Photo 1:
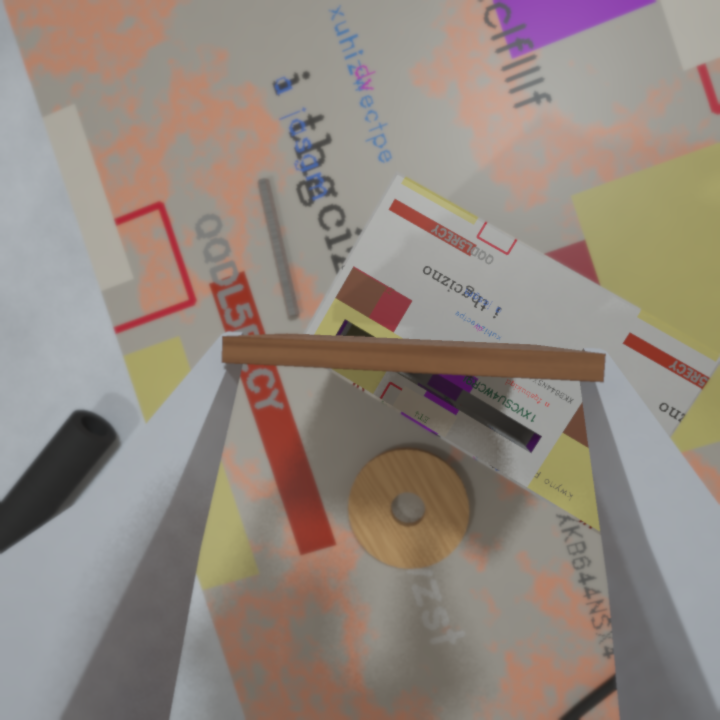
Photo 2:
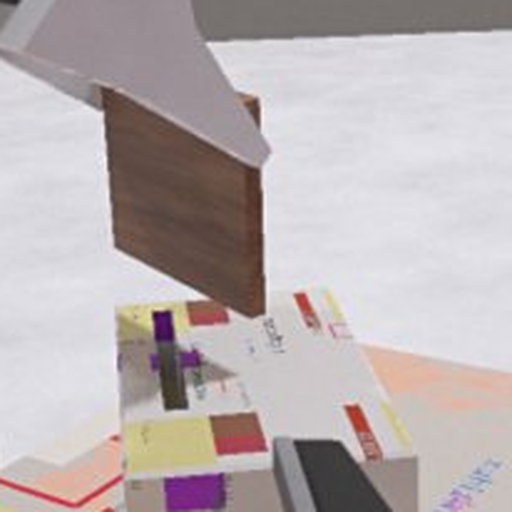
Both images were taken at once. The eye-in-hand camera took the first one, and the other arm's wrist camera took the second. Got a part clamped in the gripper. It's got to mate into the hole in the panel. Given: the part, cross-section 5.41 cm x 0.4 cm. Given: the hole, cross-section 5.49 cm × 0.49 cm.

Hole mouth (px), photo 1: (436, 385)
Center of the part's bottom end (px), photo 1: (408, 347)
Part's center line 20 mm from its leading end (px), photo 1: (407, 351)
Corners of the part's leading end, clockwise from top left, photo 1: (287, 333), (534, 344), (533, 362), (286, 350)
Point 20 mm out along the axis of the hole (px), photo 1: (438, 394)
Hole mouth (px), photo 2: (168, 355)
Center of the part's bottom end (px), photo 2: (184, 279)
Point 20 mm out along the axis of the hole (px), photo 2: (161, 263)
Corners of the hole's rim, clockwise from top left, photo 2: (150, 311), (172, 309), (189, 409), (163, 411)
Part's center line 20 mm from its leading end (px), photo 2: (178, 188)
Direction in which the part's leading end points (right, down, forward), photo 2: [0.07, 0.91, 0.40]
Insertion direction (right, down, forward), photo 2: [0.08, 0.93, 0.37]
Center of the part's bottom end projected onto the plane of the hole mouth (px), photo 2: (187, 335)
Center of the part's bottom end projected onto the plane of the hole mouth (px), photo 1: (409, 346)
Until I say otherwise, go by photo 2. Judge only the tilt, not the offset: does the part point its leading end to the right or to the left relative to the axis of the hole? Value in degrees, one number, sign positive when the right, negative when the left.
0
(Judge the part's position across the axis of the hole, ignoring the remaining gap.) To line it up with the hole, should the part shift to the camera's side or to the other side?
the camera's side
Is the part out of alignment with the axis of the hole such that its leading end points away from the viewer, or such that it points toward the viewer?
Away
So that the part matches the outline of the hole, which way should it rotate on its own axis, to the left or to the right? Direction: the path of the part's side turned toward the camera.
Left
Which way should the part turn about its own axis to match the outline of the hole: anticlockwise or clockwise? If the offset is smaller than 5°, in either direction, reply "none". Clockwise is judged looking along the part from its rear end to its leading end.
Clockwise
